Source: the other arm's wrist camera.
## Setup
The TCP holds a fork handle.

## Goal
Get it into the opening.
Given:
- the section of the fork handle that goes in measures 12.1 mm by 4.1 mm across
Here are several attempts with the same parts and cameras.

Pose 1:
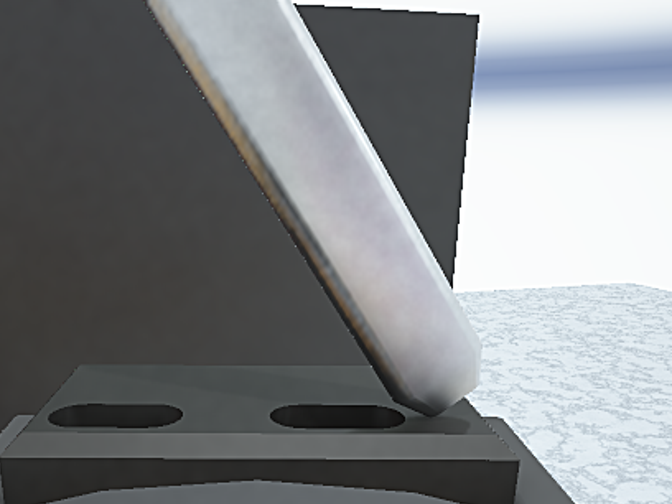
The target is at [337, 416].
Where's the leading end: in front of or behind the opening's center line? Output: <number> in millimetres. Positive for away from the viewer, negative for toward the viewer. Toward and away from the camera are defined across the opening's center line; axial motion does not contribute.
3.2
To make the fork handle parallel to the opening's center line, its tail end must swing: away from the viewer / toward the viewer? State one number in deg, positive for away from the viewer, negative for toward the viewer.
10
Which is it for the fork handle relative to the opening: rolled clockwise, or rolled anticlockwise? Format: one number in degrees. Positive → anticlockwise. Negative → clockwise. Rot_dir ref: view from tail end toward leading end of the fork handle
13
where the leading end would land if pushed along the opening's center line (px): [451, 415]

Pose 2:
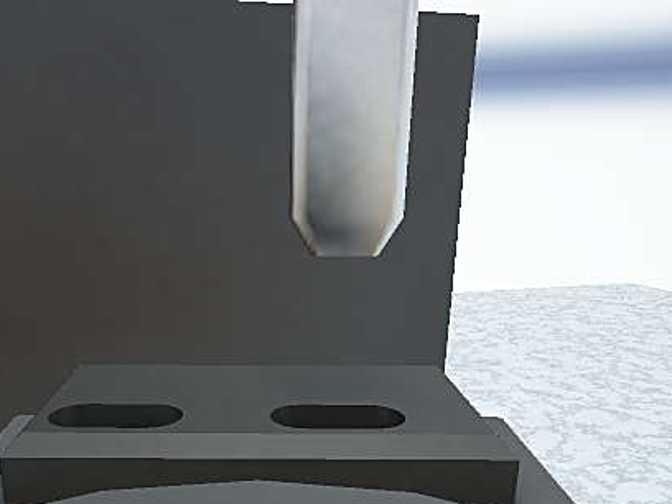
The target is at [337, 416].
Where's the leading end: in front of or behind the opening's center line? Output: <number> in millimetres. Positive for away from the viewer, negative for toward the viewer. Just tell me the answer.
0.0
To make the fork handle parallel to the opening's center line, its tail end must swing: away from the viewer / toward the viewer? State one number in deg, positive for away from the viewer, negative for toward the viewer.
0
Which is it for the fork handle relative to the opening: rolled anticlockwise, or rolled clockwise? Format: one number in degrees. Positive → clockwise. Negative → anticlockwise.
0
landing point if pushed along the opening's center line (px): [337, 416]

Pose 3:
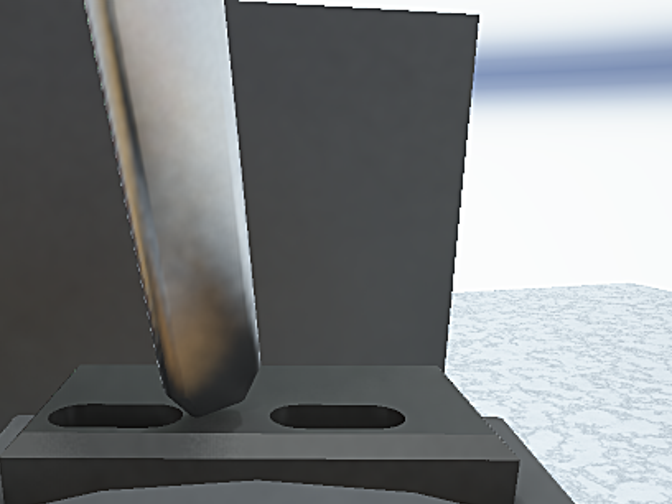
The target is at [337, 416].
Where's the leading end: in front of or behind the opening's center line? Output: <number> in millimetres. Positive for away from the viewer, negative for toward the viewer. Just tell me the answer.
0.8
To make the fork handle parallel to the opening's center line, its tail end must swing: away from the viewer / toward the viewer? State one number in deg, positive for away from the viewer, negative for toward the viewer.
16
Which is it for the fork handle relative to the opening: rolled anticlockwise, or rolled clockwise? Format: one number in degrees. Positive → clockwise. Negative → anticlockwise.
-27
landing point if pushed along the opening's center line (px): [217, 412]

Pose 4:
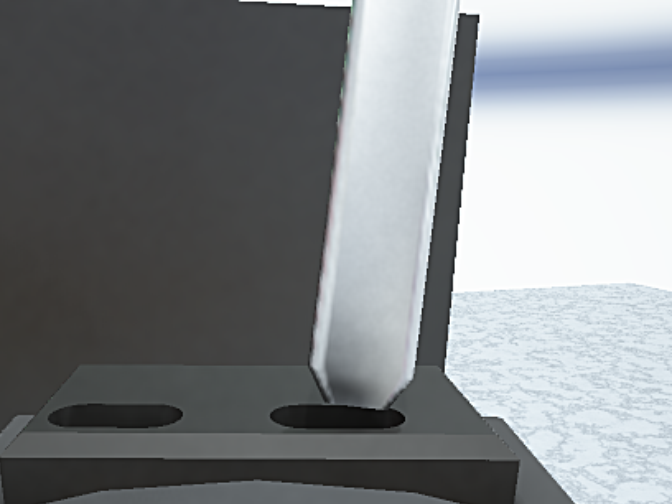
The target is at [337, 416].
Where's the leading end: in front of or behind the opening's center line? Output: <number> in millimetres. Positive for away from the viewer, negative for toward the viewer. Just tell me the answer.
-0.9
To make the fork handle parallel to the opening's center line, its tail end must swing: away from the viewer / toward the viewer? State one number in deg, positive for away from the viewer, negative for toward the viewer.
-18
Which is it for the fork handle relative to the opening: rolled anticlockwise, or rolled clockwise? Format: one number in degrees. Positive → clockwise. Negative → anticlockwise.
1
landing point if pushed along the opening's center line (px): [355, 419]

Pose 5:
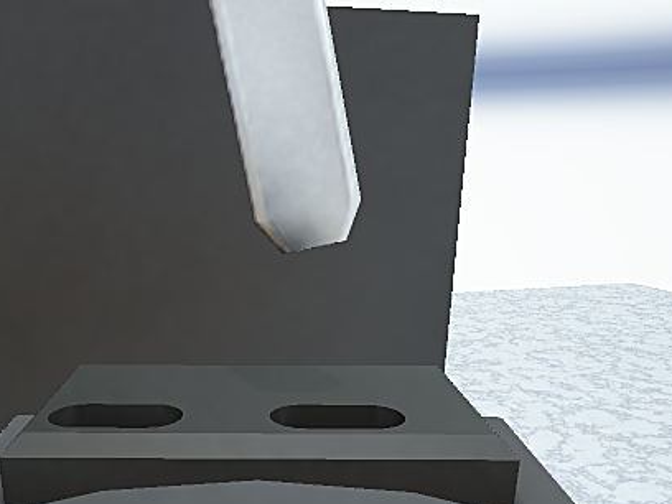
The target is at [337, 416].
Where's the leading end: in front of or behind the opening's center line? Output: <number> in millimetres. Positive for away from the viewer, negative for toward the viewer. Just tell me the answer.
2.6
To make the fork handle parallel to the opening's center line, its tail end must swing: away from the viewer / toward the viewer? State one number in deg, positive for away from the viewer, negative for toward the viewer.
-8
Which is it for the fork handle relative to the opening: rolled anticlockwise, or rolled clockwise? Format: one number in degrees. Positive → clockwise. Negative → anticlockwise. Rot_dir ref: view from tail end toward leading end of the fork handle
-1
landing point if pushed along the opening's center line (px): [309, 407]

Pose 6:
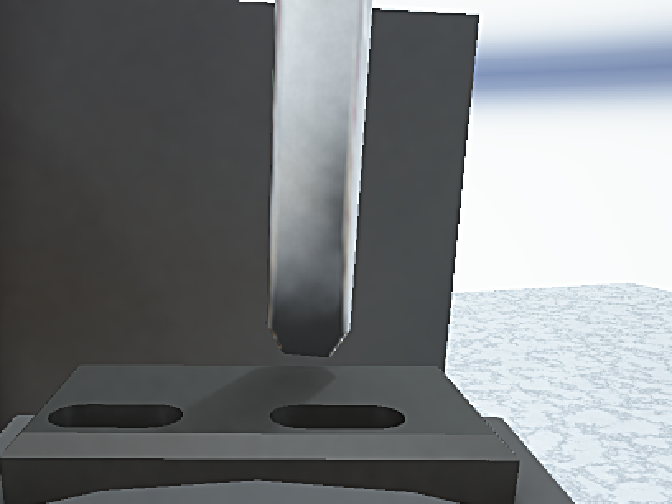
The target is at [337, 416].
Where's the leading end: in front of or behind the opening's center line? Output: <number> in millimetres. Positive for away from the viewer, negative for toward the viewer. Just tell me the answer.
20.4
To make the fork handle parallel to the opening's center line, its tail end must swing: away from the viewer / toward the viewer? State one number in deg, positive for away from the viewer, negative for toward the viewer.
1
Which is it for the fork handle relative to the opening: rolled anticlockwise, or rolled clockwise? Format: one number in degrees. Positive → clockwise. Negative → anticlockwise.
15
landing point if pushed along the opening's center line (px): [306, 365]

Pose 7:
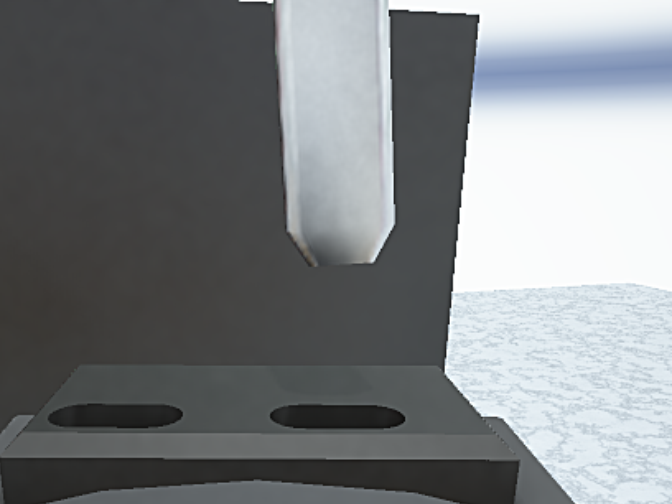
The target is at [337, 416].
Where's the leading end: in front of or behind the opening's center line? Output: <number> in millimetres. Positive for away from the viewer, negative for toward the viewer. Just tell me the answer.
2.6
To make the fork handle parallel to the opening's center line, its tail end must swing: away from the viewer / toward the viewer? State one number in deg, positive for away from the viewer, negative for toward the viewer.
-7
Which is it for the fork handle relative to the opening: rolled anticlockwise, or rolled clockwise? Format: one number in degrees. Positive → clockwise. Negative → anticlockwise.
1
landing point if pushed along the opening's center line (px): [335, 408]

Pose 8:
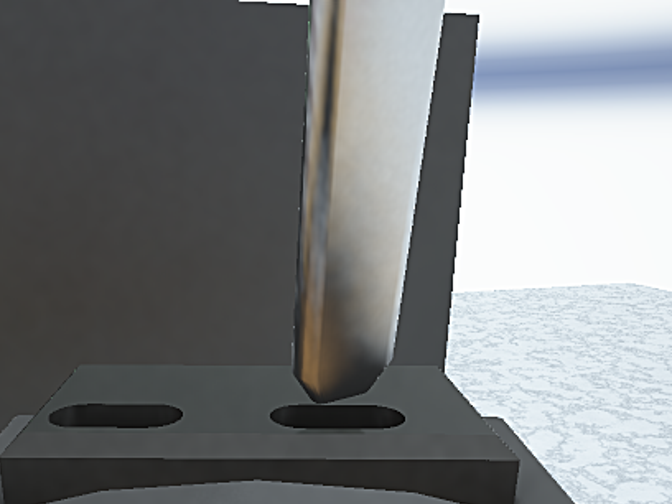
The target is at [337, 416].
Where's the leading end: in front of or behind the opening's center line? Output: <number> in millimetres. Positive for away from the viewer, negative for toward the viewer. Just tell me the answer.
-1.8
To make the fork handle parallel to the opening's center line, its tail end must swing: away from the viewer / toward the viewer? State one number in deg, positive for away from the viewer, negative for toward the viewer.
16
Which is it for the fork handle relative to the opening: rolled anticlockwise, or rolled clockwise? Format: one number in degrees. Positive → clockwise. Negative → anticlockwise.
-24
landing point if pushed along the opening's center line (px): [338, 421]
